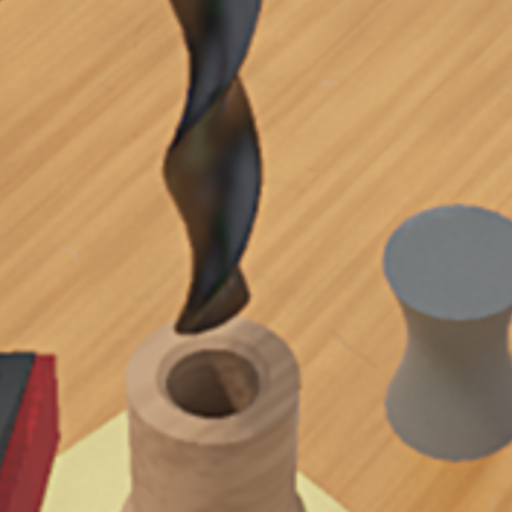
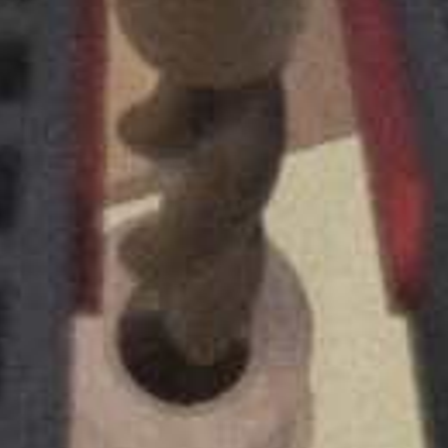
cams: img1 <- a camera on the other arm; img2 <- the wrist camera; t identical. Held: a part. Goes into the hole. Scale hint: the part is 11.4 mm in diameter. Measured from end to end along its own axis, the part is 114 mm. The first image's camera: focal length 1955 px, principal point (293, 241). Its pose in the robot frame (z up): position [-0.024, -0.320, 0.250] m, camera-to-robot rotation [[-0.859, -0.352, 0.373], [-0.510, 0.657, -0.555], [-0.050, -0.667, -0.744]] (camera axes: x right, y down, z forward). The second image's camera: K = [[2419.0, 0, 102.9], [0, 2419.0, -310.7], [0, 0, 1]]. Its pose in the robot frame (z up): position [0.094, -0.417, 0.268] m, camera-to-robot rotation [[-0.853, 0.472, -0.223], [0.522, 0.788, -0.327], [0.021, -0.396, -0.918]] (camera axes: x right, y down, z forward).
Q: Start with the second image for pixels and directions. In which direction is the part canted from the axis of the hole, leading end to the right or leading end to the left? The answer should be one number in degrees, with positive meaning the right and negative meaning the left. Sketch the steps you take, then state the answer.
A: Leading end at (188, 295)
50 mm back along its center line: (205, 77)
If it were straight, that would be at (205, 77)
The difference has a component of 0.5 px to the left
At about 16.25 px/mm, that's 0.5 / 16.25 = 0.0 mm
Its rear end leans asin(0.0 / 50) = 0° that way
Final answer: 0
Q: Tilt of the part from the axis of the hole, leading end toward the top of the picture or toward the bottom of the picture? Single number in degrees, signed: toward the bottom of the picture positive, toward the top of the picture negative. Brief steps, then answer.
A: Leading end at (188, 295)
50 mm back along its center line: (205, 77)
If it were straight, that would be at (205, 77)
The difference has a component of 0.2 px toward the top of the picture
At about 15.46 px/mm, that's 0.2 / 15.46 = 0.0 mm
Its rear end leans asin(0.0 / 50) = 0° that way
Final answer: 0
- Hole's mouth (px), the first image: (213, 376)
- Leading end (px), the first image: (212, 311)
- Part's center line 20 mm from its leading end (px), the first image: (212, 187)
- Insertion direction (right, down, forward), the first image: [-0.03, 0.72, 0.69]
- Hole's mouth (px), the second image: (185, 331)
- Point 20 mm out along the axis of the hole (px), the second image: (190, 265)
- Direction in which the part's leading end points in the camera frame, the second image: [0.01, 0.49, 0.87]
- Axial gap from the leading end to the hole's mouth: 11.5 mm
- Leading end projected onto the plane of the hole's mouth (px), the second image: (185, 332)
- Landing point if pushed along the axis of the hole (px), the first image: (212, 376)
